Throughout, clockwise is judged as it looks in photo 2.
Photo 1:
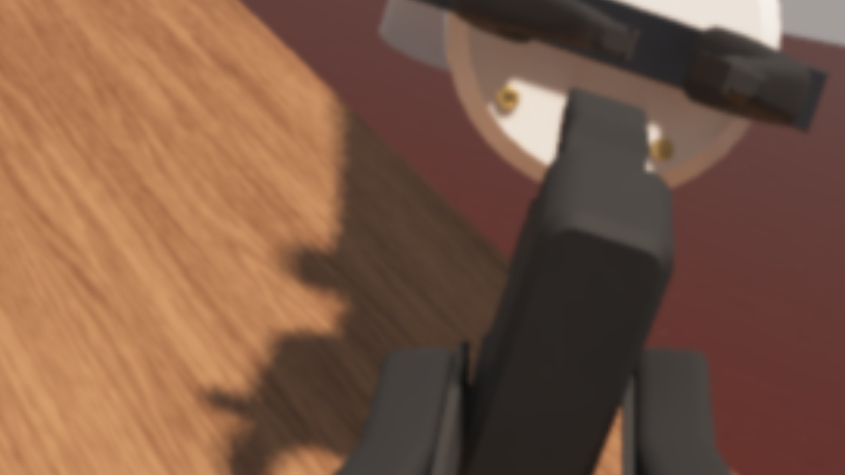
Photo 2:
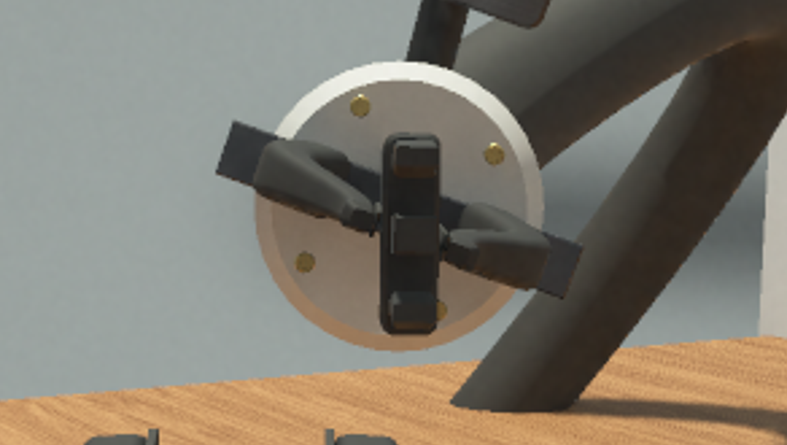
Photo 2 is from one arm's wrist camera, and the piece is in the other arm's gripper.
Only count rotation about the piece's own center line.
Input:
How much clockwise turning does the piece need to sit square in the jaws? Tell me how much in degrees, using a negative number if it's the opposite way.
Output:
18.9
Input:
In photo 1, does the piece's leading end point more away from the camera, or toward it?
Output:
Away
